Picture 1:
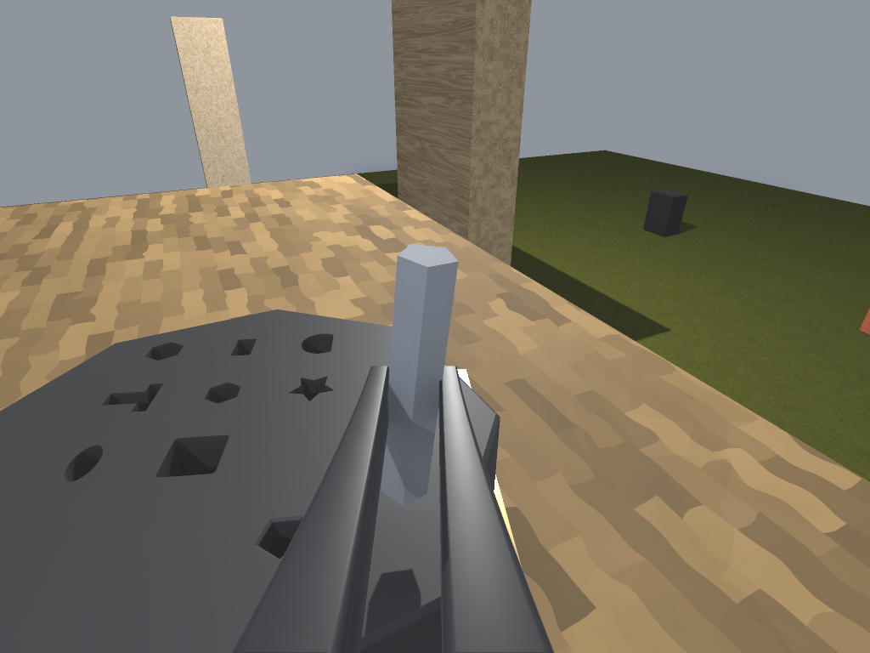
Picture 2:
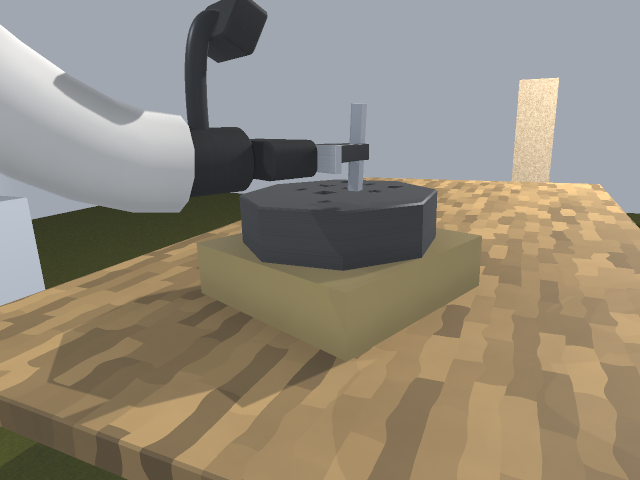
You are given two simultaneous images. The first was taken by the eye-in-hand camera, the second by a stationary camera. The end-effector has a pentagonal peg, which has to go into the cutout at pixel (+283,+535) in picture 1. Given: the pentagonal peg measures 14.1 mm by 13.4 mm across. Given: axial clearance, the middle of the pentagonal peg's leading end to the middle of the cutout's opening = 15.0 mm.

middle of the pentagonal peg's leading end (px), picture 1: (404, 486)
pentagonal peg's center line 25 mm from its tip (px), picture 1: (410, 424)
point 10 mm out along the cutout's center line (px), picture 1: (278, 513)
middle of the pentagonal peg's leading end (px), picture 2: (354, 189)
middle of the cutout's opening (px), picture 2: (324, 201)
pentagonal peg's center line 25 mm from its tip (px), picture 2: (355, 162)
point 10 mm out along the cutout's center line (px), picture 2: (323, 191)
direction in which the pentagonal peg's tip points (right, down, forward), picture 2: [-0.03, 0.94, 0.34]
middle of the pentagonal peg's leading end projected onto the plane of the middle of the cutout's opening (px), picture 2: (354, 205)
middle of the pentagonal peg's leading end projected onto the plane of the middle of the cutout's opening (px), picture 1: (405, 519)
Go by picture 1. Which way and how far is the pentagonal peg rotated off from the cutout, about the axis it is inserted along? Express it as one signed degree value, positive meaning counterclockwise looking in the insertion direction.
-6°
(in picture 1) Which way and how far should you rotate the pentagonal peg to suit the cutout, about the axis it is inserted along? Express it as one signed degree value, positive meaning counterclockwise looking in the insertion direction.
+6°
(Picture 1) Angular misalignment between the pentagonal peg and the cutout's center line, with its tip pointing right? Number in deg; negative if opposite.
-5
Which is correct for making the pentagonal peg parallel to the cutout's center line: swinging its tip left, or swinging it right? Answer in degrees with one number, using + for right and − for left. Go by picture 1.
+5
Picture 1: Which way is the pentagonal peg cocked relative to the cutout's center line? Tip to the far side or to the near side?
far side
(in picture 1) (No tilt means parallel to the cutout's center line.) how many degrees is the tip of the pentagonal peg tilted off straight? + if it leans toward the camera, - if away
-2°
